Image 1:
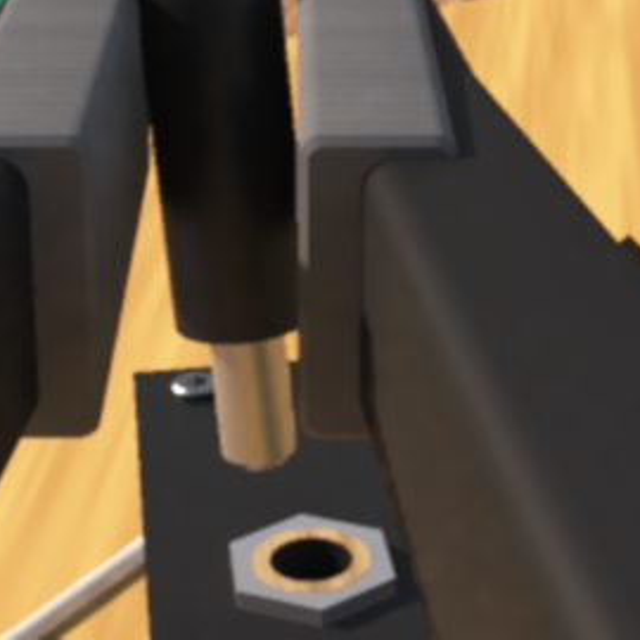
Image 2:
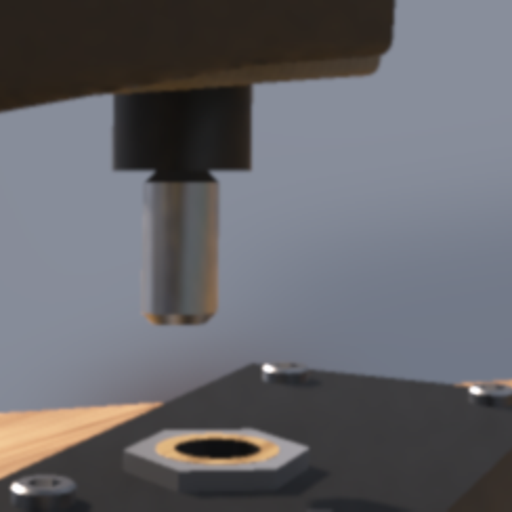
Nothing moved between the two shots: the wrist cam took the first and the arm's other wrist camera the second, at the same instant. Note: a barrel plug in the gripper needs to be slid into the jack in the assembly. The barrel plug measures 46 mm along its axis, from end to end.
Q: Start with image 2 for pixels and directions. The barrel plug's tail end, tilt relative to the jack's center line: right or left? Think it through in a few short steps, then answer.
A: Leading end at (179, 323)
10 mm back along its center line: (181, 184)
If it were straight, that would be at (186, 185)
The difference has a component of 4.5 px left
At about 13.84 px/mm, that's 4.5 / 13.84 = 0.3 mm
Its tail end leans asin(0.3 / 10) = 2° that way, so its leading end points right
=> Left
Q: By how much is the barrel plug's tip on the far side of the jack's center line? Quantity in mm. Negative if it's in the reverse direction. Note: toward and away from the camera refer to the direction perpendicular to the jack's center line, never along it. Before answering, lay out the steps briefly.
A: Image 2: leading end at (179, 323), jack at (217, 449)
Image 1: leading end at (260, 458), jack at (311, 559)
Let g be the gap along the axis, d the offset away from image 2's camera, and s the offset to the right in image 2
s ≈ -3.2 mm
In image 2 it looks 8.8 mm out along the axis: 0.97 g + 0.24 d = 8.8
In image 1 it looks -3.4 mm across the axis (right is positive): -0.48 d + 0.87 s = -3.4
Solving: g = 8.8 mm, d = 1.3 mm
=> 1.3
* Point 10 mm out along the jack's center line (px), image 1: (307, 439)
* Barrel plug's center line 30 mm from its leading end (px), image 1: (215, 61)
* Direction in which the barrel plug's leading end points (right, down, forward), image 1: [0.10, 0.97, 0.24]
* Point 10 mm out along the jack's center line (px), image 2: (224, 310)
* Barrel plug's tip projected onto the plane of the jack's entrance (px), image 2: (173, 443)
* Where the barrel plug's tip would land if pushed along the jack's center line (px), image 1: (264, 563)
